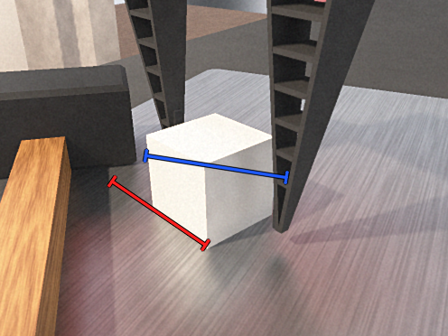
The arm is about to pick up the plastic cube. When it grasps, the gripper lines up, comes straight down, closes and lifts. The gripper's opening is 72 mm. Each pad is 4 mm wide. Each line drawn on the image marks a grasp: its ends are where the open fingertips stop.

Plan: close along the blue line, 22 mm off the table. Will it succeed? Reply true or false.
true
